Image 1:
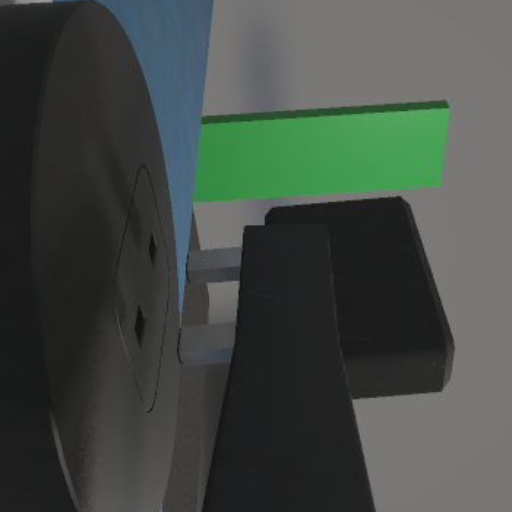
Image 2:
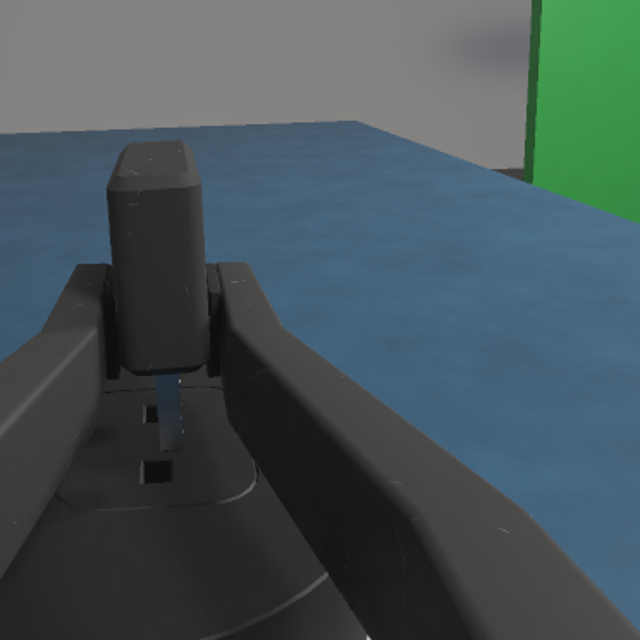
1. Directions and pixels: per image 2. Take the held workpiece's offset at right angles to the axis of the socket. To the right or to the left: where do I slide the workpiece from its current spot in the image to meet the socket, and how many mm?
To the left, 2.9 mm

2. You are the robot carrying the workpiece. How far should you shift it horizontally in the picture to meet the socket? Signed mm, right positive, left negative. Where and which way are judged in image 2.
-2.9 mm

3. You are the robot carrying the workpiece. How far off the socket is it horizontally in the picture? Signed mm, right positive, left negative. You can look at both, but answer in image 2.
+2.9 mm

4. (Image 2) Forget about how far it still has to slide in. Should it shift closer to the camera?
No

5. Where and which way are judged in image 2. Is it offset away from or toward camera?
Toward

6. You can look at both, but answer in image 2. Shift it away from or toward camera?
Away
